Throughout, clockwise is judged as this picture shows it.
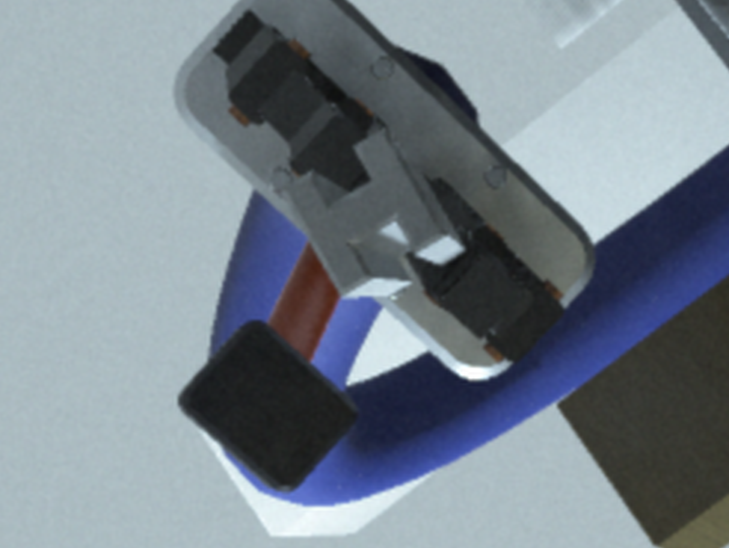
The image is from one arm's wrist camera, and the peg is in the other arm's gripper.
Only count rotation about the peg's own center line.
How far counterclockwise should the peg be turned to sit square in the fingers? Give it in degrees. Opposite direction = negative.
+17
